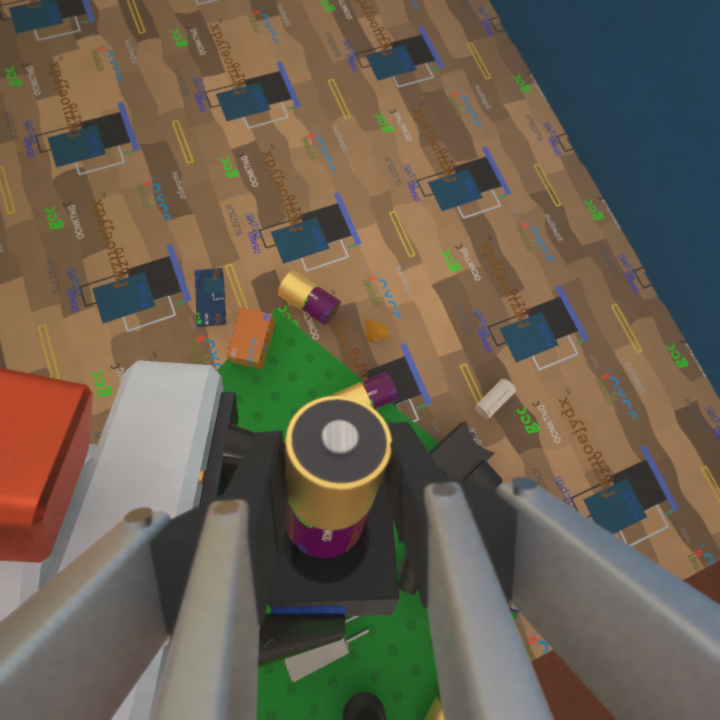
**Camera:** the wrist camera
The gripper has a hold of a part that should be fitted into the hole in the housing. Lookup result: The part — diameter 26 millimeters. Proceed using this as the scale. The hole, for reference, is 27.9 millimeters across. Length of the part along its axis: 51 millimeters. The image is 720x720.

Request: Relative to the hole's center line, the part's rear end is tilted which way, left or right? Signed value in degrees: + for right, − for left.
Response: 7
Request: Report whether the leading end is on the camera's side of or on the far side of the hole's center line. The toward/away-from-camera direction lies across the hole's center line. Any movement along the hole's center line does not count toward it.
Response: far side
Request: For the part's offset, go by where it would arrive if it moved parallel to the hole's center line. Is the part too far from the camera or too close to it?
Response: Too far from the camera, by 2.7 mm.
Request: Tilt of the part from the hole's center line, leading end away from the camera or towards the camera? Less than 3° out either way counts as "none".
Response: none
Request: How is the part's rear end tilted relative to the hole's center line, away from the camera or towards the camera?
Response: away
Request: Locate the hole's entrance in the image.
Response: (327, 536)
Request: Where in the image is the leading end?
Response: (324, 517)
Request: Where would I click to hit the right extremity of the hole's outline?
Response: (366, 529)
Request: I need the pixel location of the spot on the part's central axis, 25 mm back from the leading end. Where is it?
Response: (331, 483)
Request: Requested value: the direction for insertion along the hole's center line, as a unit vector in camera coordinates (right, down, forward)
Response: [-0.02, 0.61, 0.79]
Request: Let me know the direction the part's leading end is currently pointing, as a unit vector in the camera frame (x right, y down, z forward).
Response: [-0.13, 0.65, 0.75]
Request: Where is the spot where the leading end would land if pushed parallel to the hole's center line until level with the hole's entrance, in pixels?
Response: (326, 528)
